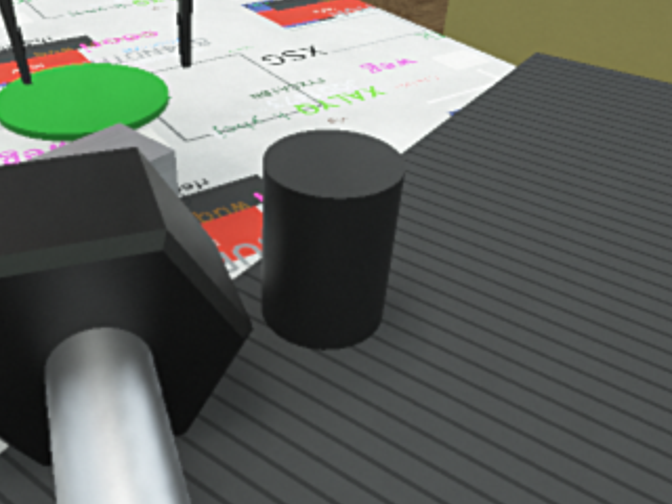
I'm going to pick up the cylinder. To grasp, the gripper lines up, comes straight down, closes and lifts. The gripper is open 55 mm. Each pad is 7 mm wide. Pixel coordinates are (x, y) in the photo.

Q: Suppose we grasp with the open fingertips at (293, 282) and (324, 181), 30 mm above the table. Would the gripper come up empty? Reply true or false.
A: false
